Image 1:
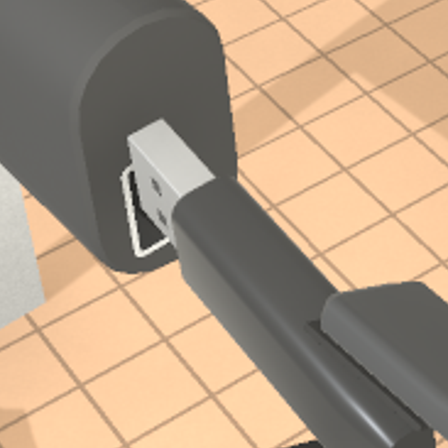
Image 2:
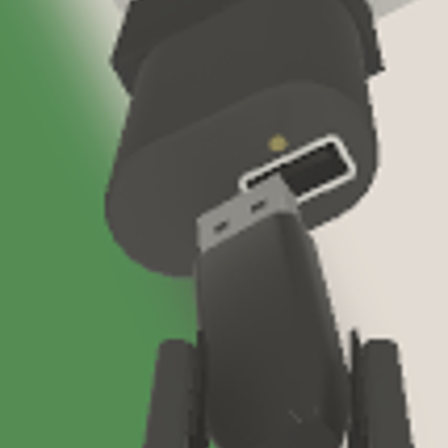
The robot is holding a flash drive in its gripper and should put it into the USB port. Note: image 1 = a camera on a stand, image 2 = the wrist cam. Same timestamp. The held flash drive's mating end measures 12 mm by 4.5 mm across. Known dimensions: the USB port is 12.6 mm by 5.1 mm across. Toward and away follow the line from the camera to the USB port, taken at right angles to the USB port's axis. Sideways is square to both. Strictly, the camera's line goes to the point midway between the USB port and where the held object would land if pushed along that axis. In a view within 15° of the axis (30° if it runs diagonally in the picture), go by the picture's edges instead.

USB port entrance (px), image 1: (152, 202)
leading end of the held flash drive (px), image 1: (151, 162)
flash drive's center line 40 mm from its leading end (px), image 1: (354, 394)
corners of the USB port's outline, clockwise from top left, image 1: (126, 172), (165, 151), (177, 231), (140, 252)
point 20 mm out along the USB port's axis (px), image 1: (255, 295)
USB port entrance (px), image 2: (297, 177)
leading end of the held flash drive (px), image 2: (246, 208)
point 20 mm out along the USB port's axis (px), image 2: (300, 253)
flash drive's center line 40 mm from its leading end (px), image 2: (277, 395)
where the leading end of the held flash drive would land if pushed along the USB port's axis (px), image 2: (246, 202)
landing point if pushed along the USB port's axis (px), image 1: (143, 155)
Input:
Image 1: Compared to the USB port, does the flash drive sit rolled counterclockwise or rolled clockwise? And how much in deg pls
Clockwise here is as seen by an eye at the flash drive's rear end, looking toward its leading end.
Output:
counterclockwise, 3 deg
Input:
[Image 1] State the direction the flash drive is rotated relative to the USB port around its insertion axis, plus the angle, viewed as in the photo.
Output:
counterclockwise, 3°
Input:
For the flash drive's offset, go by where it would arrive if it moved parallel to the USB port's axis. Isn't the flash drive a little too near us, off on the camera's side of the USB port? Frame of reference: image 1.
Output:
Yes
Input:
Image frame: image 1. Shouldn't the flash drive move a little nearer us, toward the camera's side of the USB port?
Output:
No
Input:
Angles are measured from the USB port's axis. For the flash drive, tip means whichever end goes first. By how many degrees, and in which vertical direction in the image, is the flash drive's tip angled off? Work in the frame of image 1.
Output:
5° up
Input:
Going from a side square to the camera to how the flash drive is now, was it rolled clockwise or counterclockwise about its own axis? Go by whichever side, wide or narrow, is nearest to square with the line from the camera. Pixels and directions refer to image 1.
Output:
clockwise
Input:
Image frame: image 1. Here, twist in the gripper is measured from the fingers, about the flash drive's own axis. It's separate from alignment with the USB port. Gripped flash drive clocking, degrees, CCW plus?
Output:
+30°
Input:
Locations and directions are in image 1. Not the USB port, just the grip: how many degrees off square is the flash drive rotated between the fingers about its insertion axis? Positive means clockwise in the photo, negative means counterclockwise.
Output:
-30°
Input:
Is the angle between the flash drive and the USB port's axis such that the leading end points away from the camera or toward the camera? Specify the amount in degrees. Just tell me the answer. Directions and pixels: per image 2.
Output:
toward, 1 deg
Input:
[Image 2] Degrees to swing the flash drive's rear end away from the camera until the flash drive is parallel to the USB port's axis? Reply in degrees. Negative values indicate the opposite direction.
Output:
-1
